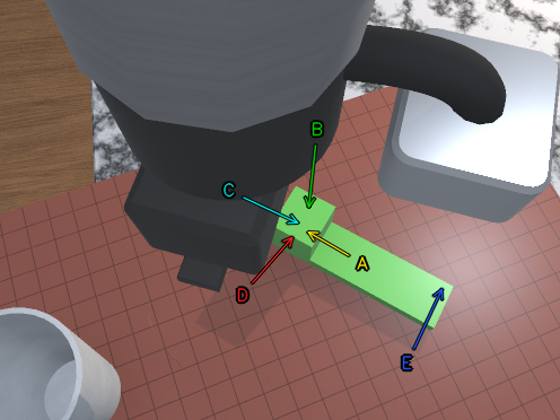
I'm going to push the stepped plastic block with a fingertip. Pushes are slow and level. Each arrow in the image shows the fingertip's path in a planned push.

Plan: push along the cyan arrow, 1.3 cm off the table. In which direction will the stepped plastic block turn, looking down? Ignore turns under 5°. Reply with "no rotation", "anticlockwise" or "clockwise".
no rotation
